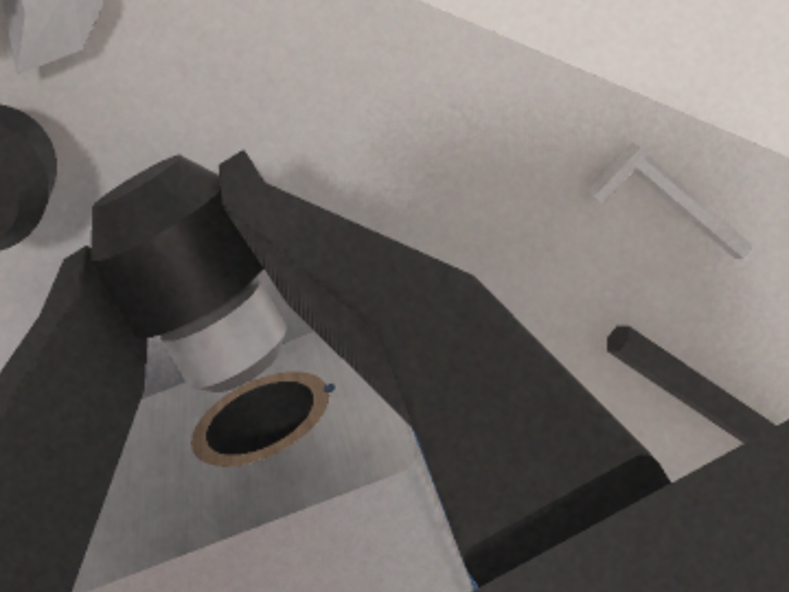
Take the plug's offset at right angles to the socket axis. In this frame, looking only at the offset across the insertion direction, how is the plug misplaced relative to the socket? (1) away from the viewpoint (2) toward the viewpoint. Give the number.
2
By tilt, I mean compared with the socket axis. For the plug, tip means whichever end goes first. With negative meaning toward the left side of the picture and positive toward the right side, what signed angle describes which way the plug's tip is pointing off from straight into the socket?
+6°
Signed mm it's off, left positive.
-1.1 mm
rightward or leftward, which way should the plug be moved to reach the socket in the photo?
leftward
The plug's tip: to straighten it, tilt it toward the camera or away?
Away, by 9°.
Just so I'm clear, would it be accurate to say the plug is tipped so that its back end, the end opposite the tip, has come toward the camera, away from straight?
No
